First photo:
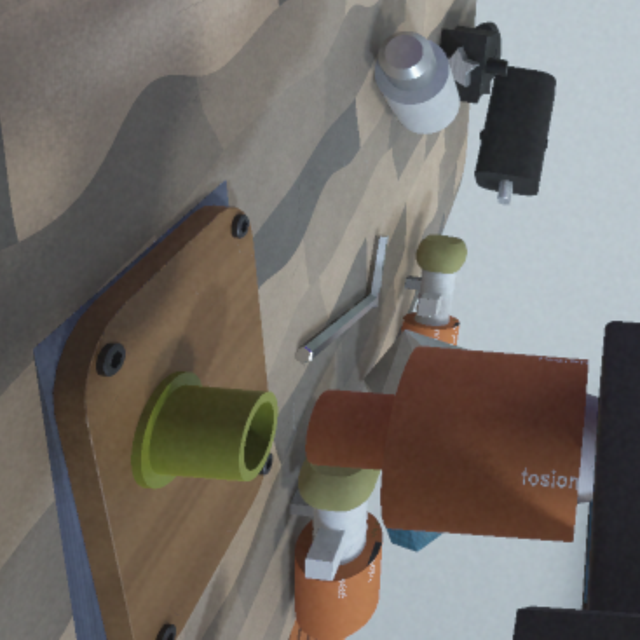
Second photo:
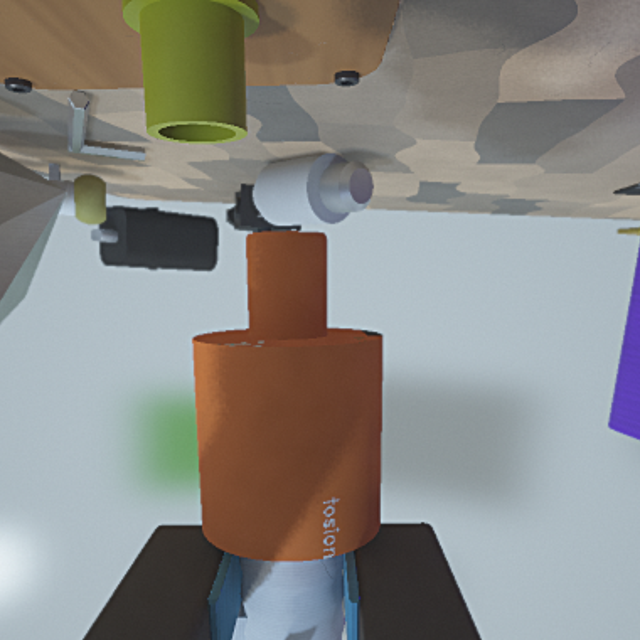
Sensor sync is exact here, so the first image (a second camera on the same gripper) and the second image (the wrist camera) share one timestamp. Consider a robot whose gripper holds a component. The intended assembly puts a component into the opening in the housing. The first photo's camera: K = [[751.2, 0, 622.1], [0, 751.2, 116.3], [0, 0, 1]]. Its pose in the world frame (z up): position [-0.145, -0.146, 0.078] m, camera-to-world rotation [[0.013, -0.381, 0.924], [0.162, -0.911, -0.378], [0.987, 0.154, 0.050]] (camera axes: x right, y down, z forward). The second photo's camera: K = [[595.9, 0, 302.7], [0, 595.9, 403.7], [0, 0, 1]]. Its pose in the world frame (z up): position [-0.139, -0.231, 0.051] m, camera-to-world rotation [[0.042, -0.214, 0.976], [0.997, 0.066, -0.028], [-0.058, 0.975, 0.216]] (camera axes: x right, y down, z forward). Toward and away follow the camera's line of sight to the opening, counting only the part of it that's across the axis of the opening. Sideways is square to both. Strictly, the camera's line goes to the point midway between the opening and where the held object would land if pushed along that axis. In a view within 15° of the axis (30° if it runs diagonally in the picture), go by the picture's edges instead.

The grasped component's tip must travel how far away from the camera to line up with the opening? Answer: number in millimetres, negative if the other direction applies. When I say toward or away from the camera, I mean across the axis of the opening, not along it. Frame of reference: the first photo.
15
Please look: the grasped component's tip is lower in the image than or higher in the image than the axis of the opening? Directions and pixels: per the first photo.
Higher
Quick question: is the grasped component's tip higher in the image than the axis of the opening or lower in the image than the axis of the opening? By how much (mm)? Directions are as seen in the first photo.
2 mm higher
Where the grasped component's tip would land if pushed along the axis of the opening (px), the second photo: [284, 113]
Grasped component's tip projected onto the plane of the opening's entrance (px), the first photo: [223, 418]
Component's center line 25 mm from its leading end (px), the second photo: [289, 426]
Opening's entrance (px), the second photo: [197, 133]
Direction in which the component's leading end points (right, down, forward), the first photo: [-1.00, -0.09, -0.02]
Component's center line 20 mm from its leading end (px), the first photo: [456, 437]
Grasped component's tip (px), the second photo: [286, 233]
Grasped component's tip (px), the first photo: [319, 426]
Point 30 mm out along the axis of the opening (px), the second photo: [207, 352]
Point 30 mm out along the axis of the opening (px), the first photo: [443, 449]
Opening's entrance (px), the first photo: [259, 435]
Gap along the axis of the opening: 14 mm
